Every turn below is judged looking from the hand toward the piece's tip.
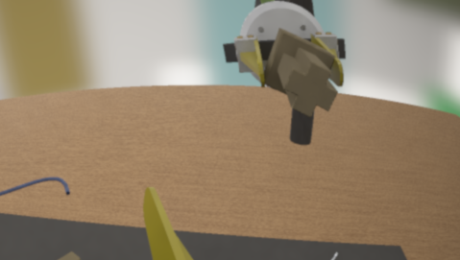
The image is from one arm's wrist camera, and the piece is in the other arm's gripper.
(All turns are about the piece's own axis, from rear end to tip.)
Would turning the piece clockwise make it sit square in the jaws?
Yes
